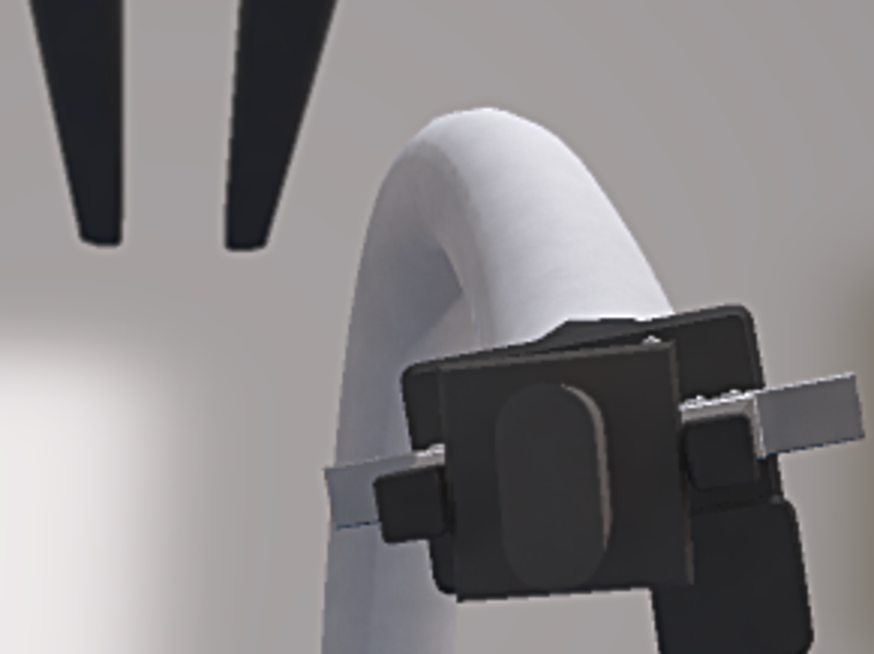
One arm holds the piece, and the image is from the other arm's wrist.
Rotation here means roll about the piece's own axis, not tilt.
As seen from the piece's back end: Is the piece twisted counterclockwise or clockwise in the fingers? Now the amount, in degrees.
counterclockwise, 5°
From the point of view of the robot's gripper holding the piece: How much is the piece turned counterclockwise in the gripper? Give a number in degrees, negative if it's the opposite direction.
+5
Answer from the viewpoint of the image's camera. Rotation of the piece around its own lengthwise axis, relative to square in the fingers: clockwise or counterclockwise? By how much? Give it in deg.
clockwise, 5°
